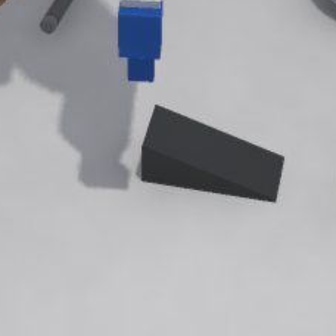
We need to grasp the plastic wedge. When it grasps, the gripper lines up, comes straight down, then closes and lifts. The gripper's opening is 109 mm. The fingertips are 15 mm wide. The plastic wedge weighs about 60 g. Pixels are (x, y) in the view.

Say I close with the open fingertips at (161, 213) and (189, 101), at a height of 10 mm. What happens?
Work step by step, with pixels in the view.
Way in: clear.
The fingers overlap it by 19 mm from their tips.
Width at the pads: 40 mm
Once gripped, the pads press on it head-on.
Weight: about 60 g
Center of mass: (196, 155), 13 mm horizontally from the middle of where it's gripped
The pads can hold that.
Answer: It's held firmly, and lifts cleanly.
